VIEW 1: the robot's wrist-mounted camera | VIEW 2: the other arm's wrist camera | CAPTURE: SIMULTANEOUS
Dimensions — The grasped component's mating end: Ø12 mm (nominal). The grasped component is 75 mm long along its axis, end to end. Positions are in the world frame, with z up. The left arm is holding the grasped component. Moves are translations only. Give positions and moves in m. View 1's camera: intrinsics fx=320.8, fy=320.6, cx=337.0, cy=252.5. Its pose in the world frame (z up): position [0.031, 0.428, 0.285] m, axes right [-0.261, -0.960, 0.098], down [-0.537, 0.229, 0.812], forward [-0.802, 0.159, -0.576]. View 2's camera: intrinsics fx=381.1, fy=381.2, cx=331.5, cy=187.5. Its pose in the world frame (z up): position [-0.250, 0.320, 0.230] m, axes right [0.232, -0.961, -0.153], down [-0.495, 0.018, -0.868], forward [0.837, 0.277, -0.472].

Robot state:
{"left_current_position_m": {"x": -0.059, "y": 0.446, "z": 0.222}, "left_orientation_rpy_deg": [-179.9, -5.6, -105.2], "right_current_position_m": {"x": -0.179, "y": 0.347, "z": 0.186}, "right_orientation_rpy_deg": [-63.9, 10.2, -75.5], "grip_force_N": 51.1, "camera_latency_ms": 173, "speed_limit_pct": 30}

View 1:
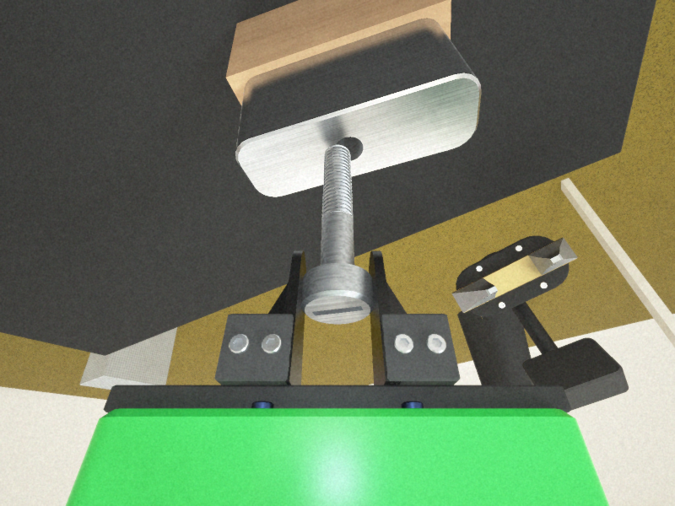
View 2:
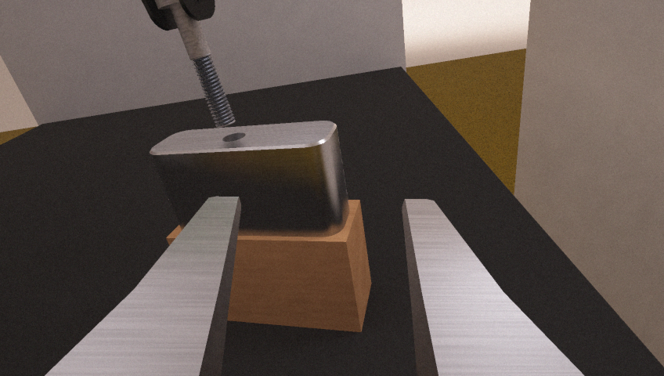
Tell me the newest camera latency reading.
173 ms
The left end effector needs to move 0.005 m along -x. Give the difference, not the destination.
{"x": -0.005, "y": 0.000, "z": 0.000}
